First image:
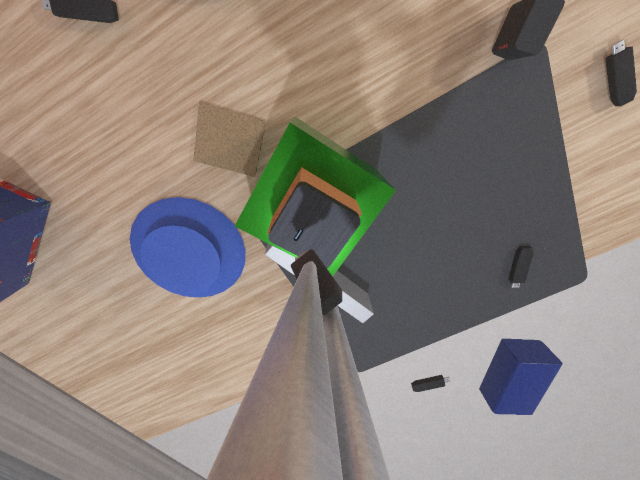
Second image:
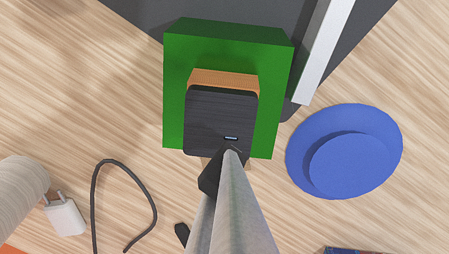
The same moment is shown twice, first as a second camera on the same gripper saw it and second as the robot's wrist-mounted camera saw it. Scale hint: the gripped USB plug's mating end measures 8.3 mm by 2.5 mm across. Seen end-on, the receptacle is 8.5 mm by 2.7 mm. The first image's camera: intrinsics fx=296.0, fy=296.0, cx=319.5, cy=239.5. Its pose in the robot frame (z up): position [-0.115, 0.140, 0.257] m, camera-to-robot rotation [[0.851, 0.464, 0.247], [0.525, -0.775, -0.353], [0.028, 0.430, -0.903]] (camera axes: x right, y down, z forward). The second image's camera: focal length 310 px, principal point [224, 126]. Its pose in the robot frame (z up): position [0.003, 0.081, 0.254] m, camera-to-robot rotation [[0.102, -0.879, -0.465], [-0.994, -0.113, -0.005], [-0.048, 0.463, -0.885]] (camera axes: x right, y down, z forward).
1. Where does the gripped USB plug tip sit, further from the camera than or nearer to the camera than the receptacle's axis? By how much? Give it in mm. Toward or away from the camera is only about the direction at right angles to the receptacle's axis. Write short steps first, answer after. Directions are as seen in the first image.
The first image: tip at [301, 255], receptacle at [298, 235]
The second image: tip at [235, 149], receptacle at [230, 138]
Let g be the gap along the axis, d the offset away from the first image's camera, and s the offset to the right in the first image
s ≈ 2.5 mm
In the first image it looks 10.8 mm out along the axis: 0.42 g + 0.91 d - 0.02 s = 10.8
In the second image it looks 5.6 mm out along the axis: 0.5 g - 0.33 d - 0.8 s = 5.6
Solving: g = 17.7 mm, d = 3.8 mm
=> 3.8 mm further

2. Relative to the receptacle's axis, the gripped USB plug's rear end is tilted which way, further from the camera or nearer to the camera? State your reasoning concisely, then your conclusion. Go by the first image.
Tip at [301, 255]
30 mm back along its center line: [317, 283]
If it were straight, that would be at [299, 288]
The difference has a component of 4.8 px nearer to the camera
At about 1.91 px/mm, that's 4.8 / 1.91 = 2.5 mm
Its rear end leans asin(2.5 / 30) = 5° that way, so its tip points further from the camera
=> Nearer

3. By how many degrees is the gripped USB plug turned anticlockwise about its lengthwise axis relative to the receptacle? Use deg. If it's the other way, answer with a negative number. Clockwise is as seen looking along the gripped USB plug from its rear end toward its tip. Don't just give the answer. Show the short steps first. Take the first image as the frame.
Across its tip, its midline runs from [295, 260] to [307, 251]
Matched to the receptacle, that would run from [297, 262] to [305, 249]
So it's rolled about 26° clockwise
=> -26

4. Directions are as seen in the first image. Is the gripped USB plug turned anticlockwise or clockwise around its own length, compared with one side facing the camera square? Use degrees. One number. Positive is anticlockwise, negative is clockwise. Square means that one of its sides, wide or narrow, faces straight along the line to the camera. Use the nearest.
7
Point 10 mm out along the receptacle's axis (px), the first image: [297, 242]
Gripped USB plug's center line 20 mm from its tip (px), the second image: [227, 164]
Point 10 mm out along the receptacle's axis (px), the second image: [230, 147]
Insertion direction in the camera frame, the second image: [0.05, -0.46, 0.89]
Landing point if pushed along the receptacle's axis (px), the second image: [235, 133]
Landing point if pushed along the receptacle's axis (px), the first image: [302, 241]
